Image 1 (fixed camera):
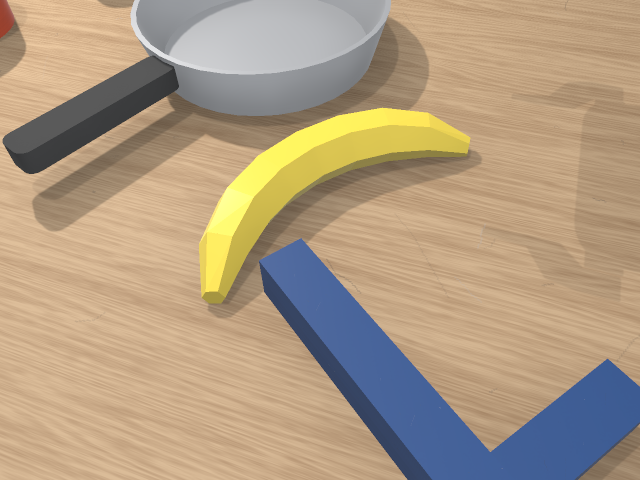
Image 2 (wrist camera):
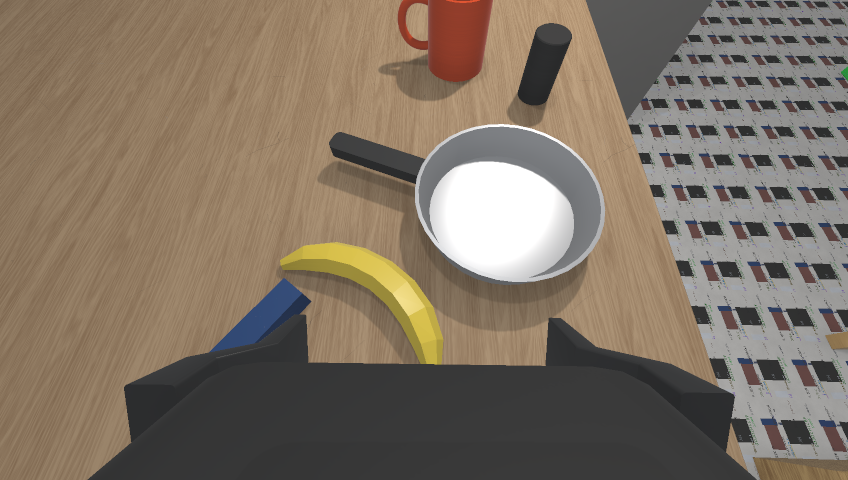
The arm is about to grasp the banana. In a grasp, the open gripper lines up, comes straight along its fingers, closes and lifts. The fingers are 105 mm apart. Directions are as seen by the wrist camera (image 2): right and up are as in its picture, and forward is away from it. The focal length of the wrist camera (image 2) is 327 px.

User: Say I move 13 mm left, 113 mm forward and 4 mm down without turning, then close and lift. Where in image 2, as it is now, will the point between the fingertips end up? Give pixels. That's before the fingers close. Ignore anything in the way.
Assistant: (409, 300)

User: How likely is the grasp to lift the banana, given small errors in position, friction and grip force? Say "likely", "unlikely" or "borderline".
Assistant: unlikely

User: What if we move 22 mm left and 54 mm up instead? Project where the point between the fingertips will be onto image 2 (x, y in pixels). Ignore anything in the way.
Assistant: (376, 217)

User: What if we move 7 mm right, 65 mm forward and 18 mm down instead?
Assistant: (437, 337)
